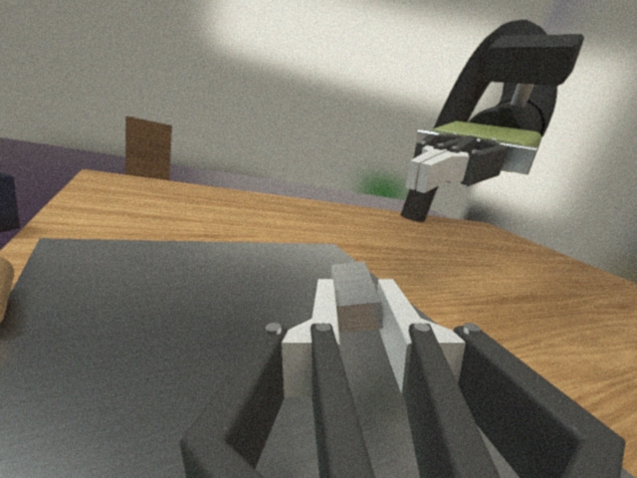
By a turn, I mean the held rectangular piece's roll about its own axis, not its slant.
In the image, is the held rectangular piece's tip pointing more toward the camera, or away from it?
Away
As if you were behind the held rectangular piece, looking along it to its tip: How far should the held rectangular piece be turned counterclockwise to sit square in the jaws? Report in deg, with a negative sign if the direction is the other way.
-6
